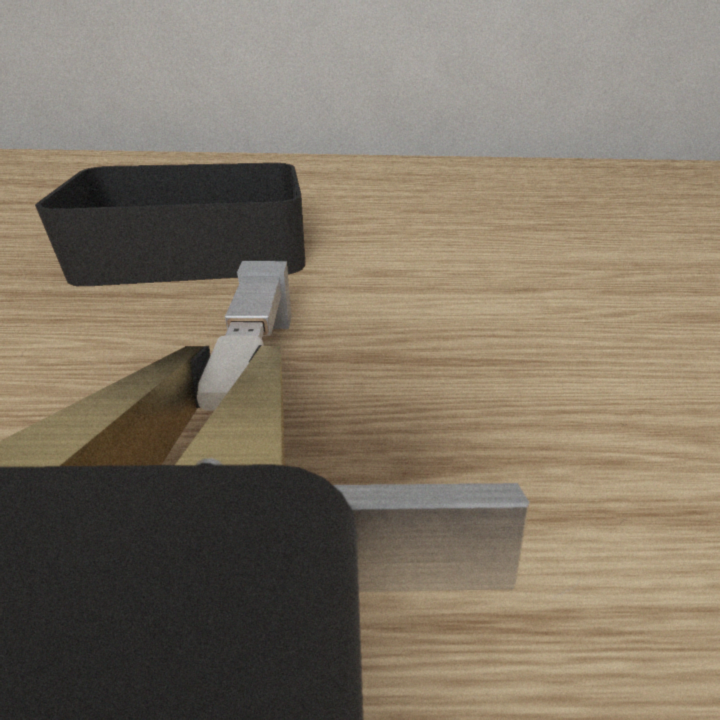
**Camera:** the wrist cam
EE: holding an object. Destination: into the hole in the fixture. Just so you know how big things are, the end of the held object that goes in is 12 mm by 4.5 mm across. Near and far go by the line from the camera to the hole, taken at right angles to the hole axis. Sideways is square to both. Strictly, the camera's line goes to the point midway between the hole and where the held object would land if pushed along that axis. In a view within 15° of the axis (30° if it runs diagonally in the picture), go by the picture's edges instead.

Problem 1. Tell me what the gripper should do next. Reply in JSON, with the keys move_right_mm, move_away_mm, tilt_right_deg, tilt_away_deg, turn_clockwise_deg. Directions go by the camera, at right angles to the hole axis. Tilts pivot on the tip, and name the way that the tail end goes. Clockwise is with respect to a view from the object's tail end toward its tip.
{"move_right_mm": 0.2, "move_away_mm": -0.1, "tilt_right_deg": 0, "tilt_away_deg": 0, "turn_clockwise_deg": 0}
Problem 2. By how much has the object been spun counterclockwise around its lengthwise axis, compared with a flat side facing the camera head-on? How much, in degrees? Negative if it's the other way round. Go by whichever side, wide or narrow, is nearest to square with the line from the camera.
23
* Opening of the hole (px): (248, 326)
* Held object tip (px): (247, 327)
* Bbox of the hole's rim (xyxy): [230, 320, 265, 332]
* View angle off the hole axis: 34°
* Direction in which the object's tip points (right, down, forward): [-0.02, -0.59, 0.80]
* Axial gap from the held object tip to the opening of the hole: 0.000 m
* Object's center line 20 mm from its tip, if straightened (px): (236, 358)
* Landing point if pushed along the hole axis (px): (247, 326)
